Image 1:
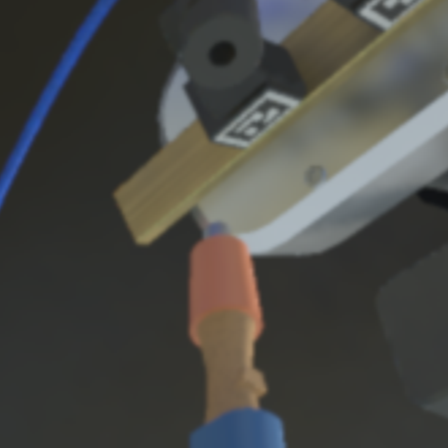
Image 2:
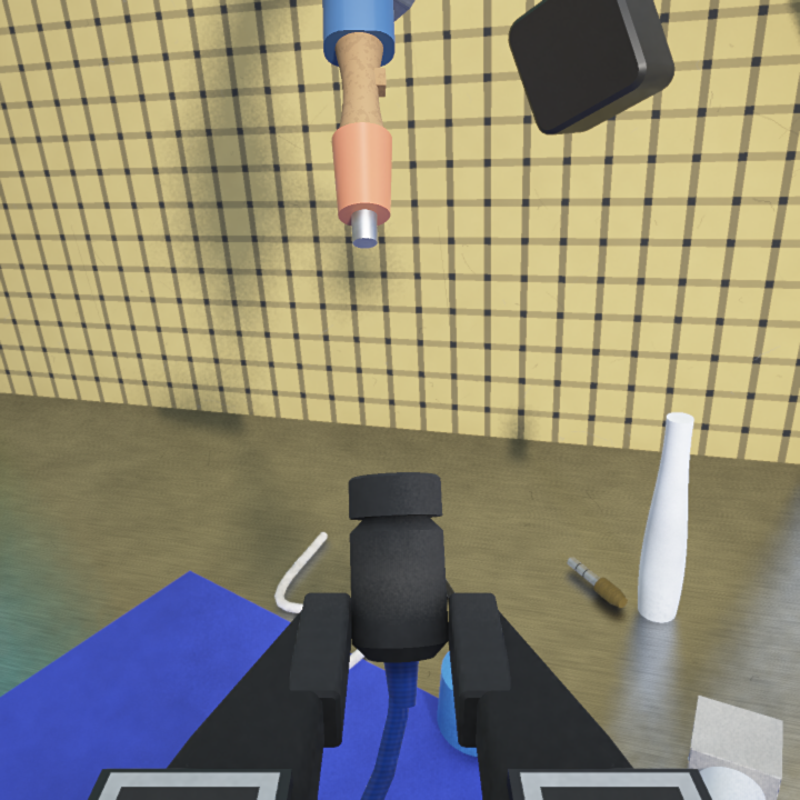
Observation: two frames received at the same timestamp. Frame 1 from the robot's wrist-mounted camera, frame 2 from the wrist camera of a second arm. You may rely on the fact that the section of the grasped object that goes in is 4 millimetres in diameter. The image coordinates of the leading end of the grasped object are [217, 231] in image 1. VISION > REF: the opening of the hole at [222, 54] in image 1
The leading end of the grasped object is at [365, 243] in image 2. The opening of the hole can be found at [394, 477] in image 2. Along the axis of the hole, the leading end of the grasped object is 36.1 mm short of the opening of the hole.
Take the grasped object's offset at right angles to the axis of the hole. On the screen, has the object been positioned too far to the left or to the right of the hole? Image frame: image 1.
It has been positioned too far to the left.

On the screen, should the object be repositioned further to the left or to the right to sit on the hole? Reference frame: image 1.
It should be repositioned further to the right.

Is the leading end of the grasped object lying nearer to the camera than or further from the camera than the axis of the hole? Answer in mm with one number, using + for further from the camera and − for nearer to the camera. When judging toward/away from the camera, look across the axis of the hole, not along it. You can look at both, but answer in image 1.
1

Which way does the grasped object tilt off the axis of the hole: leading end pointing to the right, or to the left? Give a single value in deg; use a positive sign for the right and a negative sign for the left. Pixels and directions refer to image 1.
0
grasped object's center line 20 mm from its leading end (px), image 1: [226, 343]
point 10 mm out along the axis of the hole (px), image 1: [226, 96]
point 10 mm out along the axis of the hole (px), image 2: [391, 407]
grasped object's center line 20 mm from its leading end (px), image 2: [361, 126]
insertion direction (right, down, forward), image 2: [0.04, 0.98, -0.21]
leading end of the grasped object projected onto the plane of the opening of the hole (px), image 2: [372, 479]
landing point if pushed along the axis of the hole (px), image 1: [203, 64]
